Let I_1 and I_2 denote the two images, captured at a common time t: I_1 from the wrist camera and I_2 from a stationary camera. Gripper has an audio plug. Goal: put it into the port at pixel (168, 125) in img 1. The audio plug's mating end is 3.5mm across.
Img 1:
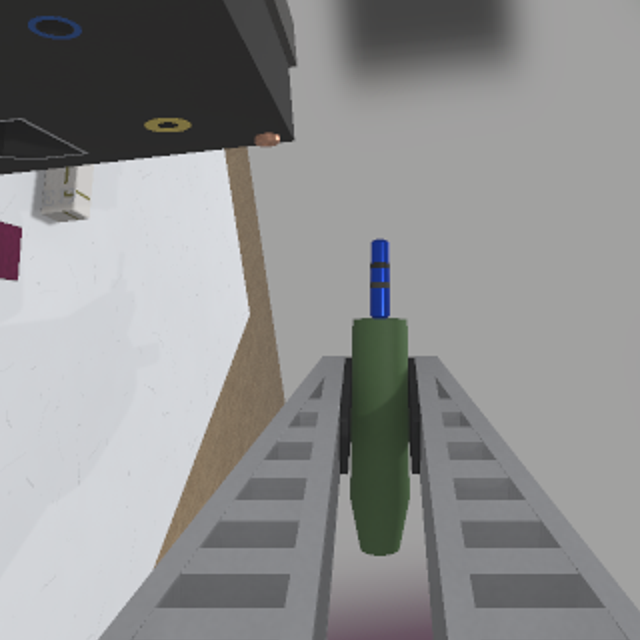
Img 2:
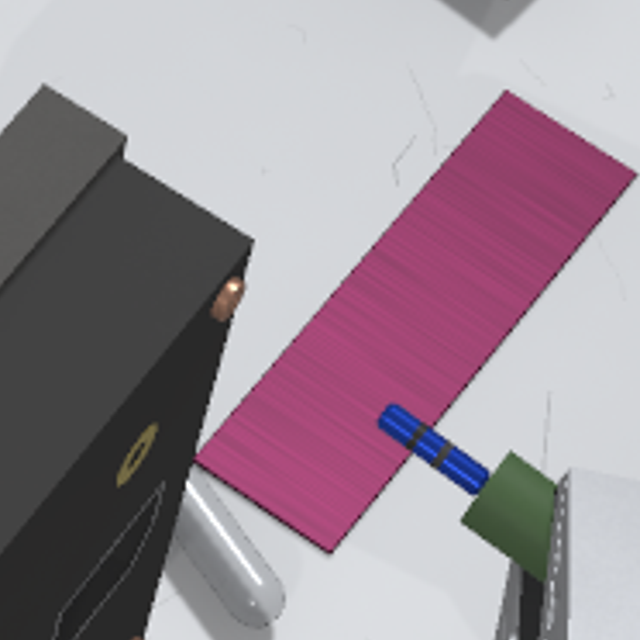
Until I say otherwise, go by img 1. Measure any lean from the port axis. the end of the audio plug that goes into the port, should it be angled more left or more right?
left
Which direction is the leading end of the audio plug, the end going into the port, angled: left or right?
right
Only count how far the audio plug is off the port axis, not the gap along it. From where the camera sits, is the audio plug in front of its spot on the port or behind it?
in front
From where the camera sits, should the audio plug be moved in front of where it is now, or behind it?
behind
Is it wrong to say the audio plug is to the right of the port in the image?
No
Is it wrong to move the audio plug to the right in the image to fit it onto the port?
Yes
